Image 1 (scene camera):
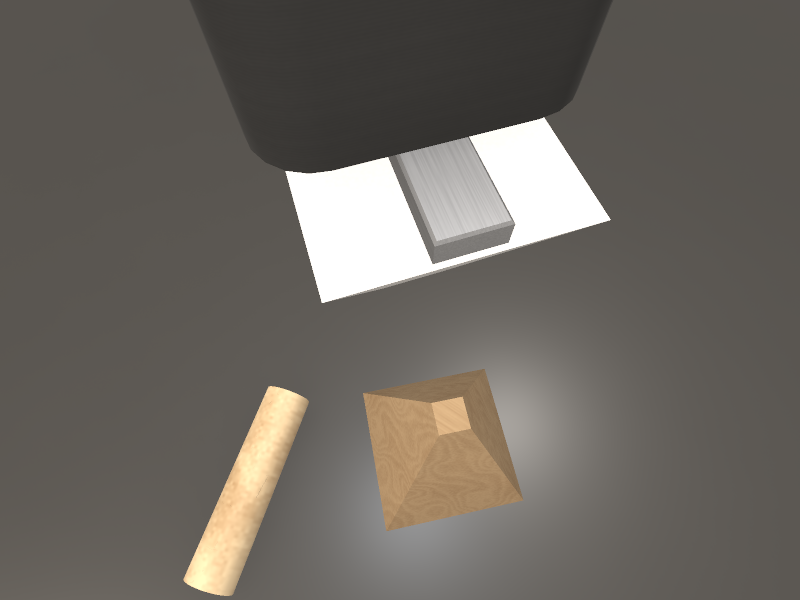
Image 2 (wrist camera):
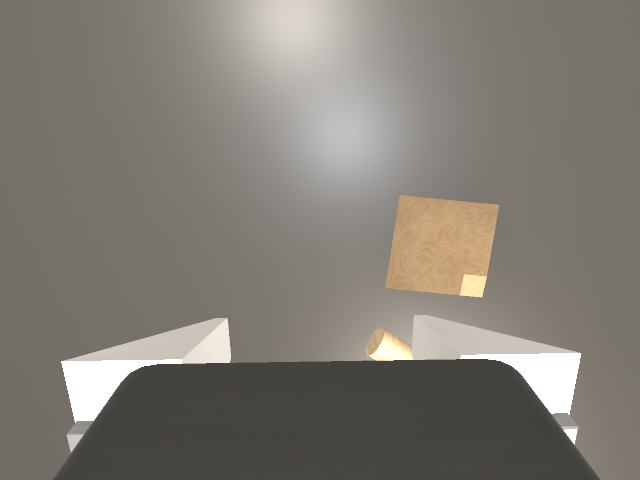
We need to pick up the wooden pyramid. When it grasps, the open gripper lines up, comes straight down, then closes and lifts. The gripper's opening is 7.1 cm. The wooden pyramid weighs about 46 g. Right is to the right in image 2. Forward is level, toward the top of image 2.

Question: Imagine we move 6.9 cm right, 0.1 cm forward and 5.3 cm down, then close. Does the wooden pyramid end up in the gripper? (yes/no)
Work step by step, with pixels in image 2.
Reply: Open fingertips: (387, 280) and (527, 278)
Their height above the table: 4.1 cm
Way in: clear.
The fingers overlap it by 1.5 cm from their tips.
Width at the pads: 2.4 cm
Once gripped, the pads press on it about 25° from head-on.
Weight: about 46 g
Center of mass: (448, 257), 0.3 cm horizontally from the middle of where it's gripped
The pads can hold that.
Answer: yes
